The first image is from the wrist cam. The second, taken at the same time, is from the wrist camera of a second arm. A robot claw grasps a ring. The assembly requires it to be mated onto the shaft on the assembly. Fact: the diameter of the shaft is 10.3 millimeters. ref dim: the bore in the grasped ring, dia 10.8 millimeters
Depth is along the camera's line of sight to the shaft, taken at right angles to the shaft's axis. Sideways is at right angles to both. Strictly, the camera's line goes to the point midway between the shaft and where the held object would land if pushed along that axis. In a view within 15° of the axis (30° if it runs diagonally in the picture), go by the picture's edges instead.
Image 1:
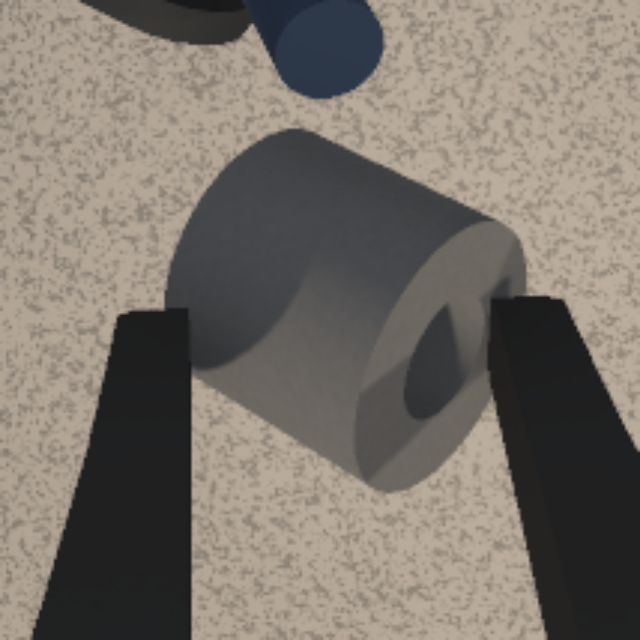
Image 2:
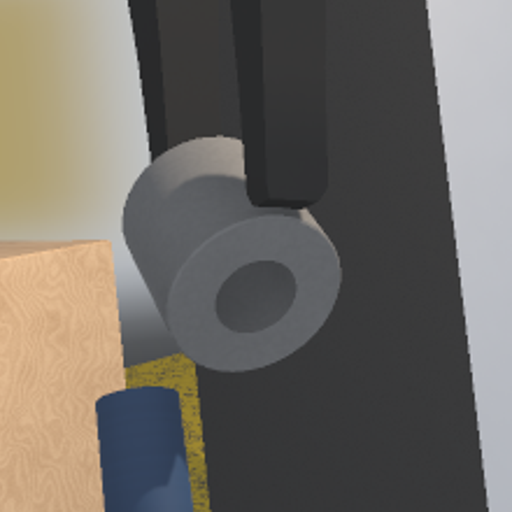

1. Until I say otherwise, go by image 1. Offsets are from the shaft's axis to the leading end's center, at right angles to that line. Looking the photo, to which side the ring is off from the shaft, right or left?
Left

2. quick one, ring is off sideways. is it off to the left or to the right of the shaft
to the left

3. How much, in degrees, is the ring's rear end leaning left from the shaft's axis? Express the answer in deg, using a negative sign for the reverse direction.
-32

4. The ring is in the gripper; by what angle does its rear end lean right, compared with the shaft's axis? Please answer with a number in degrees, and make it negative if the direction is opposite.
+32

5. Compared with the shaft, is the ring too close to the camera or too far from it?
Too far

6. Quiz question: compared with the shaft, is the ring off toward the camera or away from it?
Away from it
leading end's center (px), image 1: (254, 252)
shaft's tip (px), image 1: (330, 50)
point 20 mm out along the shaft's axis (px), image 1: (399, 175)
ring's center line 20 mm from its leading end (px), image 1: (438, 353)
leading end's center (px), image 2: (256, 297)
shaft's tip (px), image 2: (137, 399)
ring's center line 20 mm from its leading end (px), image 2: (204, 212)
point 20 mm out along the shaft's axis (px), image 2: (121, 247)
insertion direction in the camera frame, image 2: [0.12, 0.84, -0.53]
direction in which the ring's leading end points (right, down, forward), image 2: [0.29, 0.40, -0.87]
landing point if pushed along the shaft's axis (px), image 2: (268, 373)
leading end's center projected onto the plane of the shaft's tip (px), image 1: (229, 189)

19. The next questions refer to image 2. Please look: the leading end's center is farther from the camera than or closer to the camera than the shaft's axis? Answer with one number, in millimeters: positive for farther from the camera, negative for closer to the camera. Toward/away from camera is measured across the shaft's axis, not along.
-3.3

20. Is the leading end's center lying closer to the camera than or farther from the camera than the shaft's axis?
closer

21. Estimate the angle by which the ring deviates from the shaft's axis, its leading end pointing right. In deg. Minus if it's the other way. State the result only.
+13

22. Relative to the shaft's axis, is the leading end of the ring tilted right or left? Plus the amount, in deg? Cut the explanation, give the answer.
right, 13°
